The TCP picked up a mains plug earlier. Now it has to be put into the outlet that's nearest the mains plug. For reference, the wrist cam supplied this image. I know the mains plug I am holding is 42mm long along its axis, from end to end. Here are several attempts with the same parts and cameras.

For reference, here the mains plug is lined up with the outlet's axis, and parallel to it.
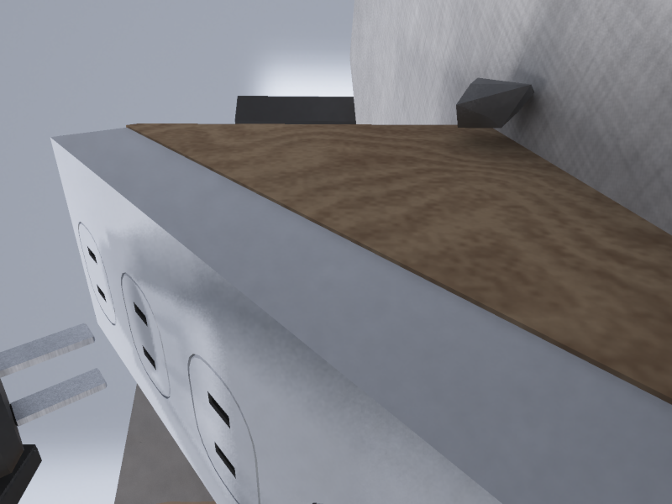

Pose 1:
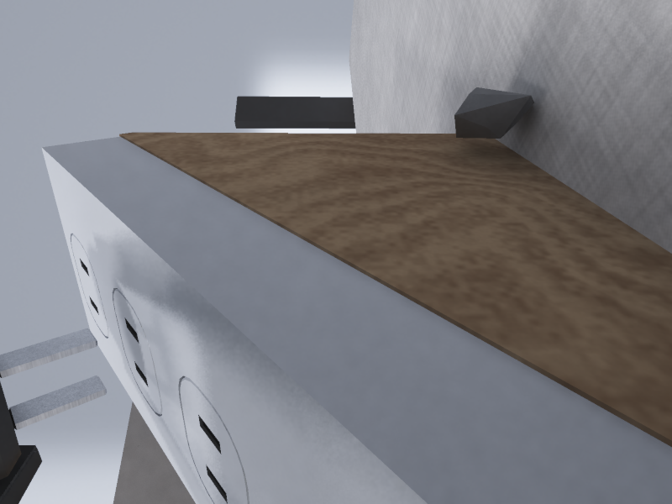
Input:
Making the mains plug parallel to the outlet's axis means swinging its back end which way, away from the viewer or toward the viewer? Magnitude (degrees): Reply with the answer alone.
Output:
2.1° away
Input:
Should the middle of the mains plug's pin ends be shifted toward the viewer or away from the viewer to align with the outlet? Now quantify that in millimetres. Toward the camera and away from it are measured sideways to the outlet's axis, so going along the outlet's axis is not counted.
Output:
1 mm toward
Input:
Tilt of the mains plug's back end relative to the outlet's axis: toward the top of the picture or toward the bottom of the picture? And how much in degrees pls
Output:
2.7° up
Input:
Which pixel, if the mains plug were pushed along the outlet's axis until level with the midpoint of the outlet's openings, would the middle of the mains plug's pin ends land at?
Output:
(133,346)

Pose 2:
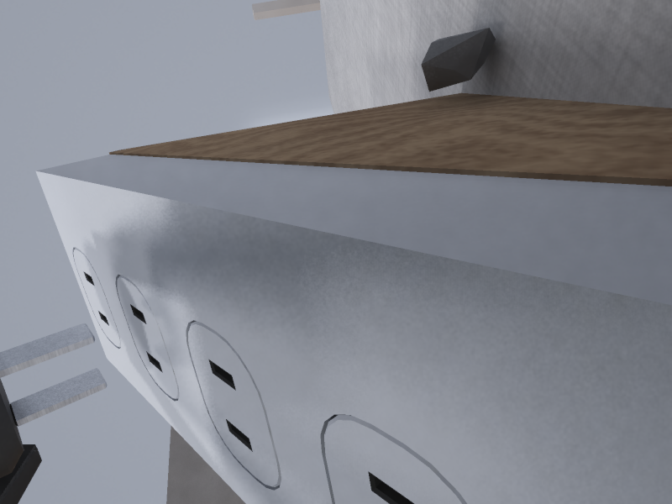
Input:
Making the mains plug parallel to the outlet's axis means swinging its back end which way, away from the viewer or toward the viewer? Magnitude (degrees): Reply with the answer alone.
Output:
0.8° toward
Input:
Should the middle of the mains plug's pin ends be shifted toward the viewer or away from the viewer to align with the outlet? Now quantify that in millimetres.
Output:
4 mm toward
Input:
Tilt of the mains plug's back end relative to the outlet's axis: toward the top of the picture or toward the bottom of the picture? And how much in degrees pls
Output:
4.3° up
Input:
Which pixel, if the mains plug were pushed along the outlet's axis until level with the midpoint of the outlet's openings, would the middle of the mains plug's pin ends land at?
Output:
(140,334)

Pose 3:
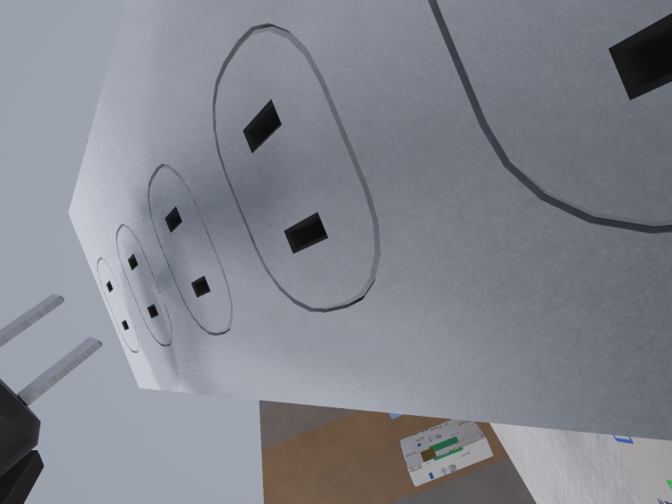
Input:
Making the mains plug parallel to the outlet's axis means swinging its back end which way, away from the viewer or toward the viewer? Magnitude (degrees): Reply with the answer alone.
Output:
1.5° away
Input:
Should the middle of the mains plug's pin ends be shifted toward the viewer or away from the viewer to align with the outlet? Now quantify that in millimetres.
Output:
2 mm away
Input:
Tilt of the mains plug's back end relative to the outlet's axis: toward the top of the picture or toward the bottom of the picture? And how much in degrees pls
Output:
18.6° down
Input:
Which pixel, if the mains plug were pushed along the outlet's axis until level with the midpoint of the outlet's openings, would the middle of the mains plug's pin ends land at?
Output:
(147,293)

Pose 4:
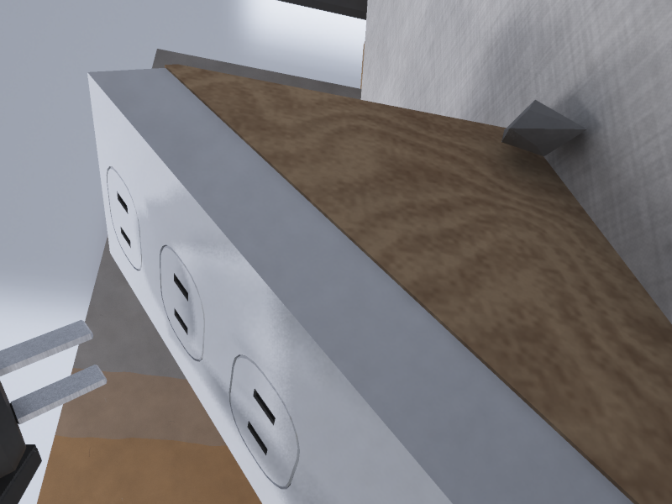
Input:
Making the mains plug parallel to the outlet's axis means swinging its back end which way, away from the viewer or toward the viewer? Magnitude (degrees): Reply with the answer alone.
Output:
0.5° away
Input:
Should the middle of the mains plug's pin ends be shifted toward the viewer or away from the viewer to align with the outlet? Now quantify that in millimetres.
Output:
1 mm away
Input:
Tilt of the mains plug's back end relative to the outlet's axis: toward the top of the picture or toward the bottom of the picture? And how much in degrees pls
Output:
2.2° down
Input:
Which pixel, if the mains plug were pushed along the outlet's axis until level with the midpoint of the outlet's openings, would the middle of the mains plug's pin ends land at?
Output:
(186,316)

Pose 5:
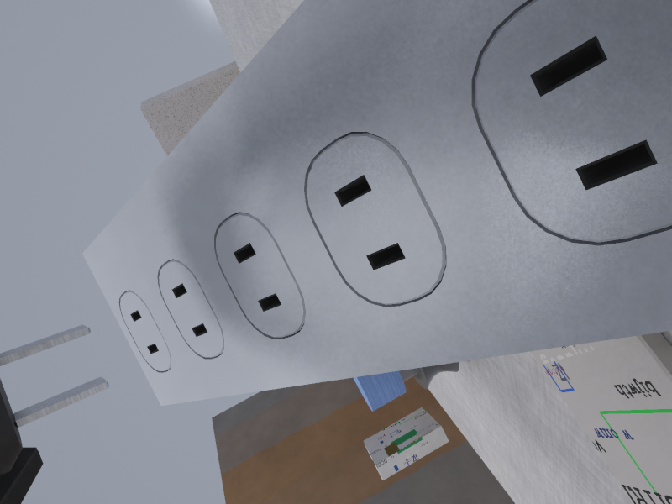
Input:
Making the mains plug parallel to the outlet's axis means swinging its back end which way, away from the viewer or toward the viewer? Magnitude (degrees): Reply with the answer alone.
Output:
8.8° toward
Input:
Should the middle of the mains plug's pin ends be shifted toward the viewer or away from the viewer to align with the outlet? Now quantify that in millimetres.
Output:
13 mm away
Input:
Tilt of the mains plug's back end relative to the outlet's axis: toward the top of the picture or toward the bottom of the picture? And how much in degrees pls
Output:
6.3° up
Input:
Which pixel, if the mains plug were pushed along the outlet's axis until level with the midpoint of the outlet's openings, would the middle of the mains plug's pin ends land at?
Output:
(208,298)

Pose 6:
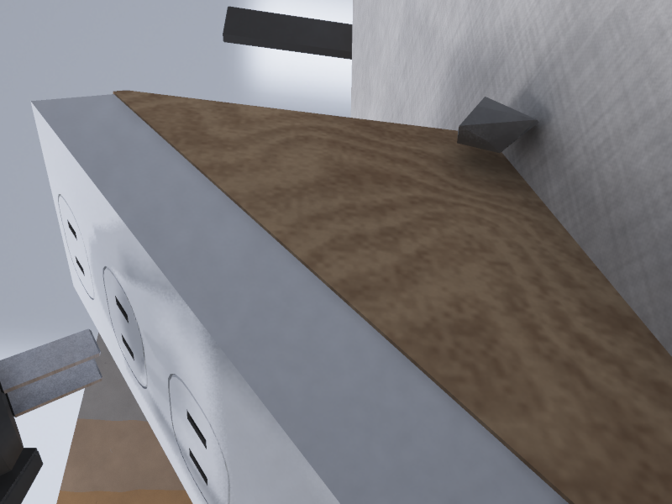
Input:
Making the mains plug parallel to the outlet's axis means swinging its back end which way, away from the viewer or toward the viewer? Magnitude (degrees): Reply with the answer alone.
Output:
0.0°
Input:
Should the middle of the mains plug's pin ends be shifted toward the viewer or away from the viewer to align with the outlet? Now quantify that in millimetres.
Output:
4 mm away
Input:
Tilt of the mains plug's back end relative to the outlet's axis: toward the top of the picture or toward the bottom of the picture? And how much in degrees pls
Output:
0.0°
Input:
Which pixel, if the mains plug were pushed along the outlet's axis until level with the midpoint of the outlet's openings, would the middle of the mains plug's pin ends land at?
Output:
(132,341)

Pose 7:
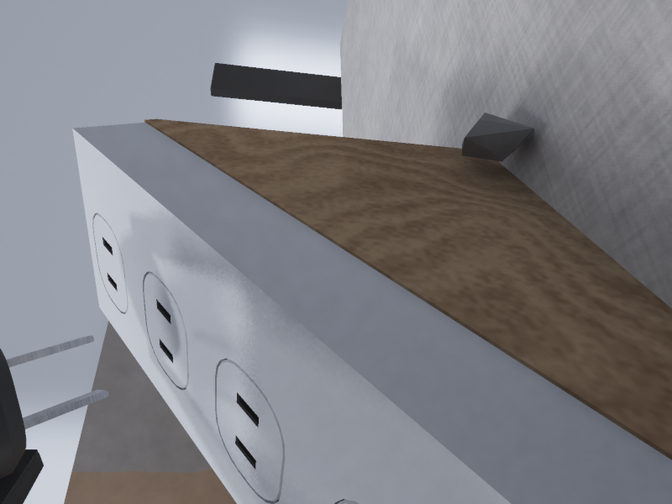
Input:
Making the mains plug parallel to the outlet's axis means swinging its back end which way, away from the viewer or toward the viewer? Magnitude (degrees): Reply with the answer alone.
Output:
7.4° away
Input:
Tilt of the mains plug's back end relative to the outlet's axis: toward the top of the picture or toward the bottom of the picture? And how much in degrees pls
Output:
2.4° up
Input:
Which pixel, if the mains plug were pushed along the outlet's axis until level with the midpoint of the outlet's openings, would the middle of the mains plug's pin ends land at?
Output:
(167,338)
